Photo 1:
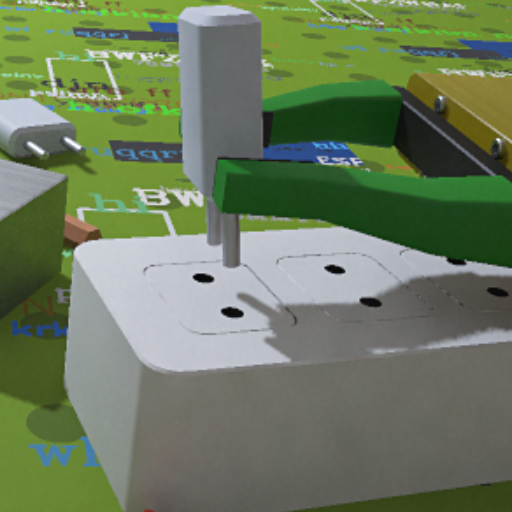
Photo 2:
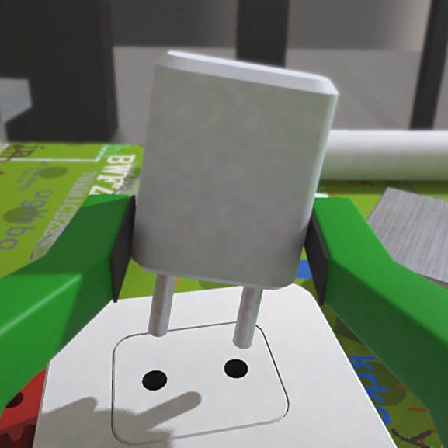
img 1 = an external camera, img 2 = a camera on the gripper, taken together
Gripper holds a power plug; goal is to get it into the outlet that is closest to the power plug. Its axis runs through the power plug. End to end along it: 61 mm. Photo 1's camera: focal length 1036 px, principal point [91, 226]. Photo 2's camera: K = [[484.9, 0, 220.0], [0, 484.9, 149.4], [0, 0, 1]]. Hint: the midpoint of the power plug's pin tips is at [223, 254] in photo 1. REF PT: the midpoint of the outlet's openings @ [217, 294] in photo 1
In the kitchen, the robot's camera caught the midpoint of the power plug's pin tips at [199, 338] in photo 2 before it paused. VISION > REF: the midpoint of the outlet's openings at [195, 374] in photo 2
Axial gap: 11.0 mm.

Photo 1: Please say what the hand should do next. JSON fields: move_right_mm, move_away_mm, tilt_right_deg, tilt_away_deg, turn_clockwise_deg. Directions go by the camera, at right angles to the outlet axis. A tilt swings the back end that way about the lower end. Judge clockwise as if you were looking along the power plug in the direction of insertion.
{"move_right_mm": 0.0, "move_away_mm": -1.0, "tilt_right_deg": 9, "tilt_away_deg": -7, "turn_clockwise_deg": -11}
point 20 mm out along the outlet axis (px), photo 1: [227, 223]
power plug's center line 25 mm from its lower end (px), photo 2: [218, 236]
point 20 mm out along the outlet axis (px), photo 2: [195, 304]
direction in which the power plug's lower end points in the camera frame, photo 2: [-0.16, 0.95, 0.26]
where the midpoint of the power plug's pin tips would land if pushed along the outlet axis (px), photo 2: [199, 375]
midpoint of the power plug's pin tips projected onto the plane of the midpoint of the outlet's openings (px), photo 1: [217, 293]
